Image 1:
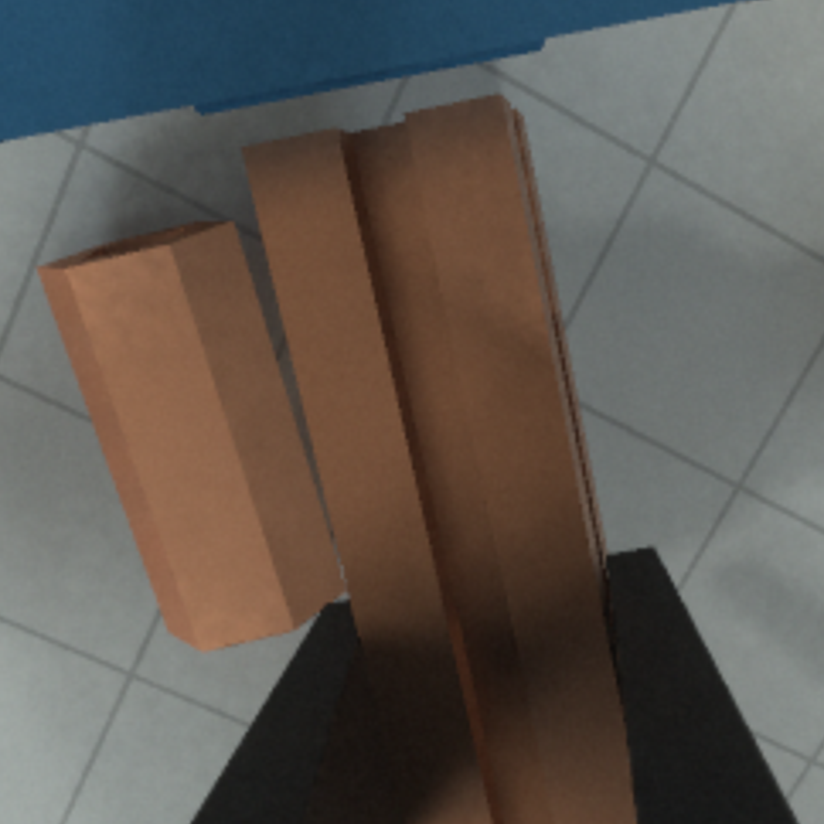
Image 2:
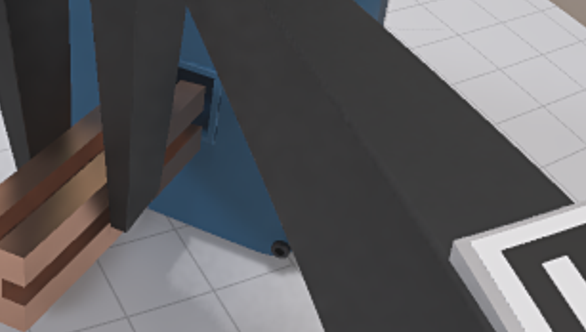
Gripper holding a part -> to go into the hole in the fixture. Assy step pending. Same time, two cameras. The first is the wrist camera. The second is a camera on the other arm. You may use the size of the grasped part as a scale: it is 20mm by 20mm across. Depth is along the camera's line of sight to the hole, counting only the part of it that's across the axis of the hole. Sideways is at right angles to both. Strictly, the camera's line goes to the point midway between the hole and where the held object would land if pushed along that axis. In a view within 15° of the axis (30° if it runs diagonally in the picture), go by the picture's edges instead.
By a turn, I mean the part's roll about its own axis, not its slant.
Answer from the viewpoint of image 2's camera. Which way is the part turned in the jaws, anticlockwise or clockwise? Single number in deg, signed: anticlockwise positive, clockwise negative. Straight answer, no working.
3
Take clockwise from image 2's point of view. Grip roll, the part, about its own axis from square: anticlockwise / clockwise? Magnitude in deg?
3° anticlockwise
